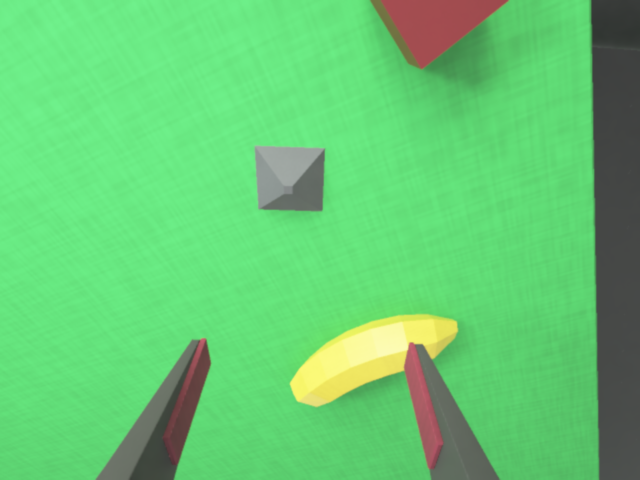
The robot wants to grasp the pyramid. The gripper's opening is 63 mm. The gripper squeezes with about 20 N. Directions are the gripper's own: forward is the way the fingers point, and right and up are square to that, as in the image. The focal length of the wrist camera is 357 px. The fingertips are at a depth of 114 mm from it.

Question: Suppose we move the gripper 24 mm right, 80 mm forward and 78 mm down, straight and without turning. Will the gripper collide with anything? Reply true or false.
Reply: true

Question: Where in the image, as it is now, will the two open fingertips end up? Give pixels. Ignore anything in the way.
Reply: (299, 338) and (400, 340)

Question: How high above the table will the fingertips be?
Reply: 20 mm

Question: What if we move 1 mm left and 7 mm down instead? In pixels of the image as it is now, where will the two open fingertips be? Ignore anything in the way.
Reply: (209, 365) and (400, 368)

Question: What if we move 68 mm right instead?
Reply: (420, 354) and (615, 358)
